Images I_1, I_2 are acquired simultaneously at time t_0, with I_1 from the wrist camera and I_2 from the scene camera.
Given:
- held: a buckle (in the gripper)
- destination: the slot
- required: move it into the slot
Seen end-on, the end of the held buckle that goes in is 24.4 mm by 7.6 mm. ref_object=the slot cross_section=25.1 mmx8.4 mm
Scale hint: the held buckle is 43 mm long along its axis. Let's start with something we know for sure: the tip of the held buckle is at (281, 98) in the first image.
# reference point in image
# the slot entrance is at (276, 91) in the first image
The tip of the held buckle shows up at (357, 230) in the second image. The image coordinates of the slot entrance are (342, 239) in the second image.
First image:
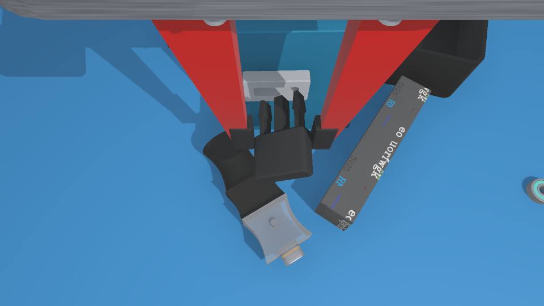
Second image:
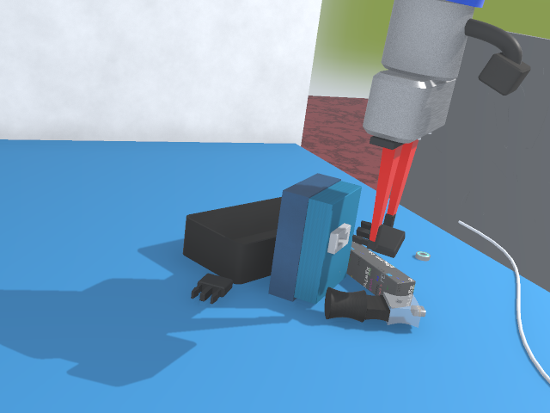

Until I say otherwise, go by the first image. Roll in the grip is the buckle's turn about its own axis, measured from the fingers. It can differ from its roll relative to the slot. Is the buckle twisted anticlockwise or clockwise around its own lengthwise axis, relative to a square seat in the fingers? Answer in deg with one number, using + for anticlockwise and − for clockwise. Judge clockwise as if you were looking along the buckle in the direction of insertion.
30
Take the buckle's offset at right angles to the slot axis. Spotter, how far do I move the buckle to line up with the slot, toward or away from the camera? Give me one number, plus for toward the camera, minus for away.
-11.4 mm
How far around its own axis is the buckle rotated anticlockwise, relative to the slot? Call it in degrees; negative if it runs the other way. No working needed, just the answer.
30
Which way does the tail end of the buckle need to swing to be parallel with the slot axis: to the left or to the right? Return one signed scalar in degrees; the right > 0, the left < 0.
1
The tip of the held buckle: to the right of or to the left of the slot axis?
Right
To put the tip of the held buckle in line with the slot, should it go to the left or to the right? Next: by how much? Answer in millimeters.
Left, 2.8 mm
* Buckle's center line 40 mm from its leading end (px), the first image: (282, 172)
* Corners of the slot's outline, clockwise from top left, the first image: (253, 88), (299, 87), (297, 95), (254, 96)
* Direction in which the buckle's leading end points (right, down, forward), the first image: [0.00, -0.94, 0.34]
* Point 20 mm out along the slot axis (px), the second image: (362, 245)
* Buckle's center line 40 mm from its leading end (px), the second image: (397, 244)
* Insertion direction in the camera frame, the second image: [-0.89, -0.25, 0.38]
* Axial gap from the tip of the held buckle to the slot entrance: 11.7 mm
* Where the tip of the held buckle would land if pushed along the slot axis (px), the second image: (345, 227)
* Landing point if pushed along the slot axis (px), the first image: (280, 79)
